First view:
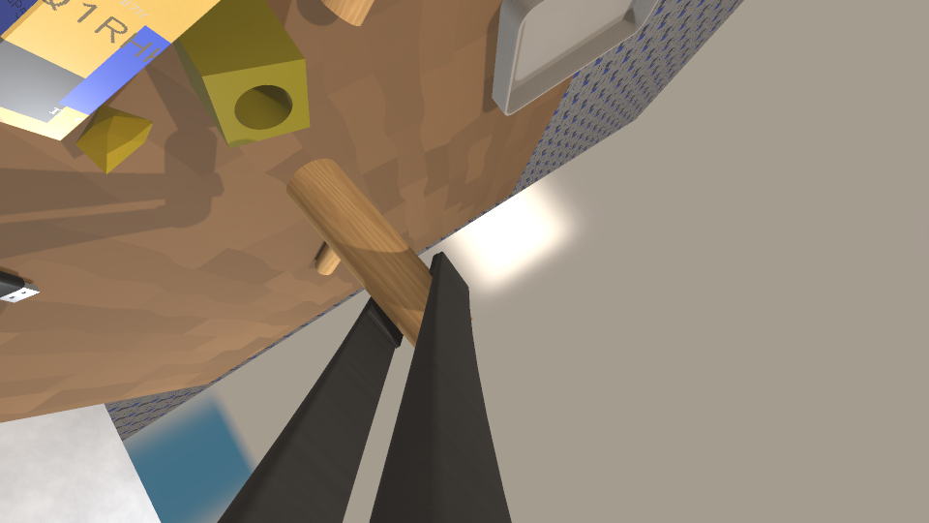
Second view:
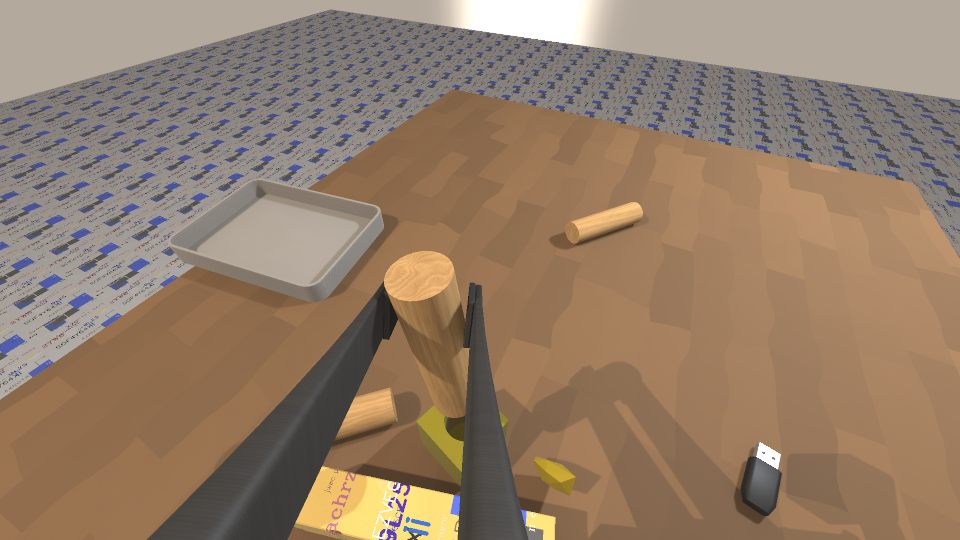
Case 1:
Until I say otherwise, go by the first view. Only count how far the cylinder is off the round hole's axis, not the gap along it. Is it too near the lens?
Yes

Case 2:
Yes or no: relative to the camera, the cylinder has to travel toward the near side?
No

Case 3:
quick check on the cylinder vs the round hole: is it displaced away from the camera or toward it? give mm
toward the camera, 6 mm

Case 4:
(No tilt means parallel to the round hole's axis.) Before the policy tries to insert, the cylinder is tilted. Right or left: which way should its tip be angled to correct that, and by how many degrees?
Right, 7 degrees

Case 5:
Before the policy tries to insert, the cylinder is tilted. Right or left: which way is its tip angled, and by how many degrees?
Left, 7 degrees

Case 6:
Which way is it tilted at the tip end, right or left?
left
